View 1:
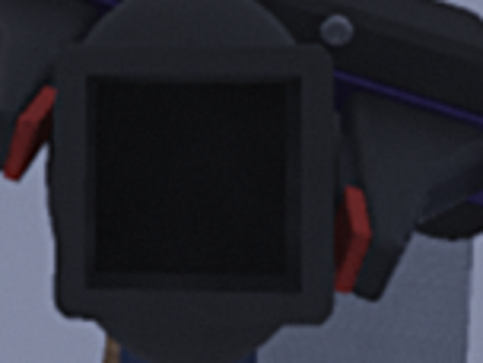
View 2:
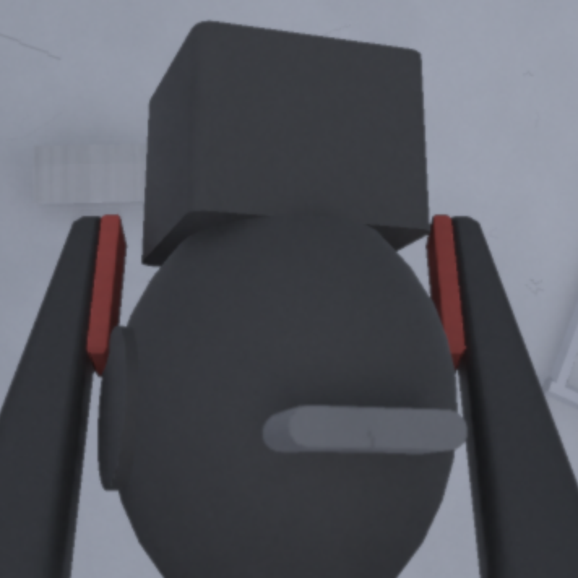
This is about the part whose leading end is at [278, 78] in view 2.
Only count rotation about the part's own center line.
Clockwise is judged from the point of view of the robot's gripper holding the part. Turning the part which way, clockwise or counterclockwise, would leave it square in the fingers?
Counterclockwise
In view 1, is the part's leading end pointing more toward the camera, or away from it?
Toward
